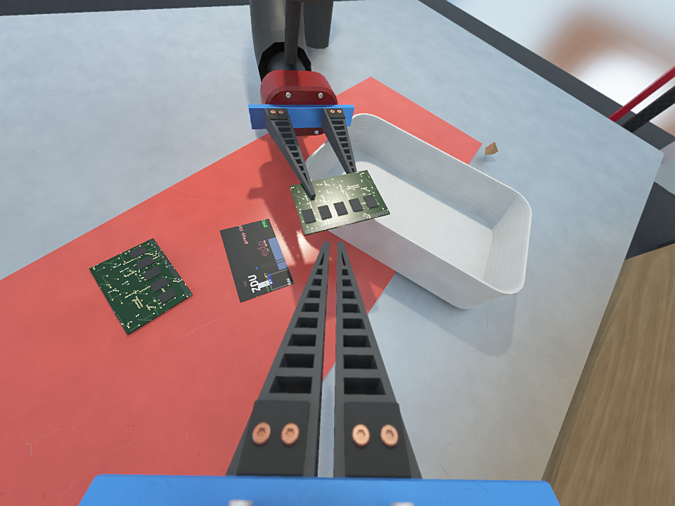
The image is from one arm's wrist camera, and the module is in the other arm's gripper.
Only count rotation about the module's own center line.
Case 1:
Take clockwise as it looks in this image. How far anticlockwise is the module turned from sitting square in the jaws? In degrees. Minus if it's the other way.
+7
